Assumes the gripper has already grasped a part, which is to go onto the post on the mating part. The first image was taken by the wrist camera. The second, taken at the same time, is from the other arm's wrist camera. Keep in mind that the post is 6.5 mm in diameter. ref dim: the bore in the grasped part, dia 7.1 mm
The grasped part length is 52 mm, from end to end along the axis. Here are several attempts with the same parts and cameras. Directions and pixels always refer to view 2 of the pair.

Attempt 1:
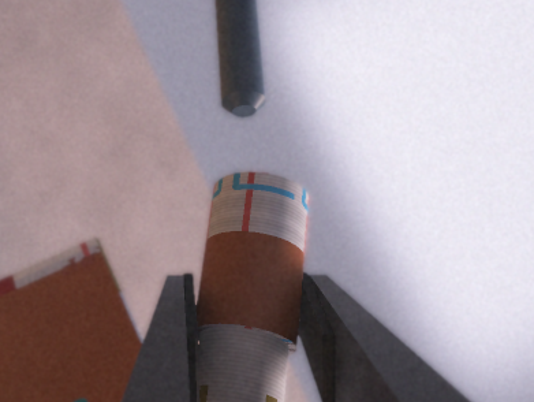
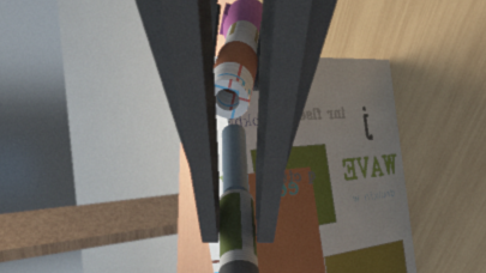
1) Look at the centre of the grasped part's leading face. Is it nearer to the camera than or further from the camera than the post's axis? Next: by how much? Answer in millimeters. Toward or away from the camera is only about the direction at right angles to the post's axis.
Nearer, 0.3 mm
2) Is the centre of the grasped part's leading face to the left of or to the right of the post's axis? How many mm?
Left, 1.4 mm
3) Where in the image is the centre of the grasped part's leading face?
x=227, y=99

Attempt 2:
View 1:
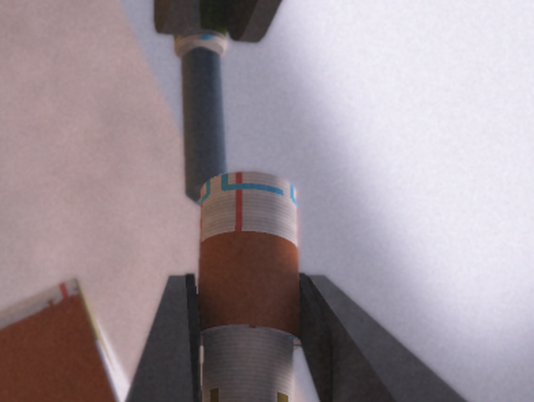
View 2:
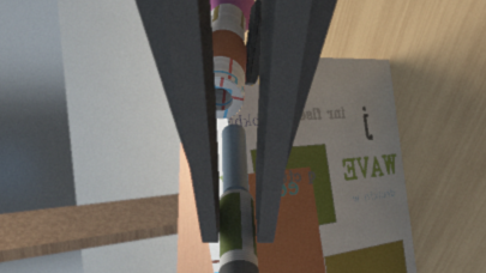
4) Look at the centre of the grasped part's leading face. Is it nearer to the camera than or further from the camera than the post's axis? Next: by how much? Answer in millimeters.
Nearer, 8.4 mm
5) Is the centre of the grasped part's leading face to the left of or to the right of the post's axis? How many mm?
Left, 3.6 mm
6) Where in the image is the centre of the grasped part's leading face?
x=219, y=99

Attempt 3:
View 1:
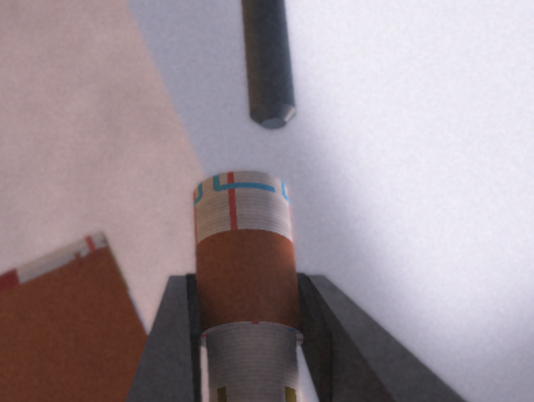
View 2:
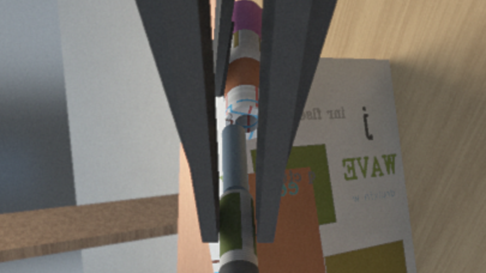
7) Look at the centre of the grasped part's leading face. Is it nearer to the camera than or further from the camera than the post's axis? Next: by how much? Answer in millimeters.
Further, 4.9 mm
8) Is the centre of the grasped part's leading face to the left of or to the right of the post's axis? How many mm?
Right, 3.7 mm
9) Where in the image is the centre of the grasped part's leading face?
x=246, y=123

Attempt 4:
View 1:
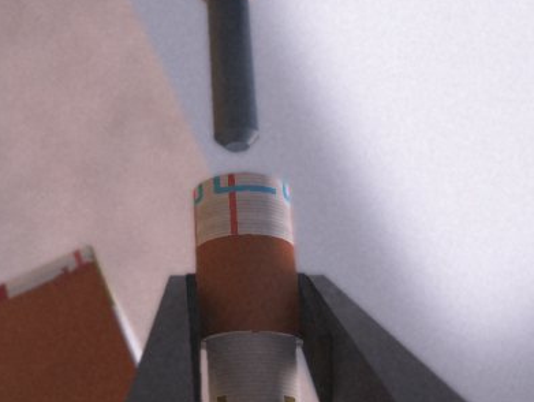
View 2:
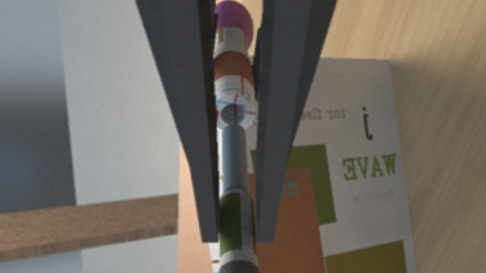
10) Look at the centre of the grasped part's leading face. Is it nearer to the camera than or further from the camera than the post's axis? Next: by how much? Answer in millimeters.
0.0 mm
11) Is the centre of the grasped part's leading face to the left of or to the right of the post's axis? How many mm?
0.0 mm
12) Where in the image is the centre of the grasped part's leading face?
x=232, y=114

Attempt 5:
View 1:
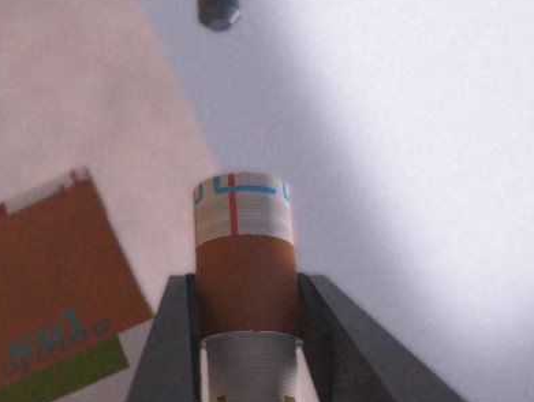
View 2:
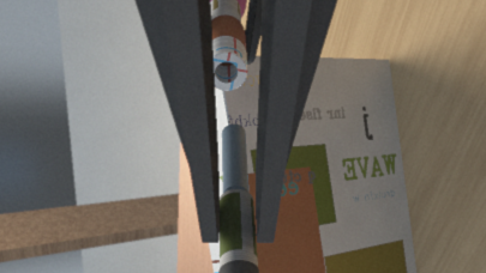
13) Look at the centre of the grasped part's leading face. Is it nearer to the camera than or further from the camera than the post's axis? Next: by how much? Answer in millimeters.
Further, 0.1 mm
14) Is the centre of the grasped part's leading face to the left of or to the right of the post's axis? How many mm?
Left, 1.5 mm
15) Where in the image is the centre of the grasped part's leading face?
x=226, y=72
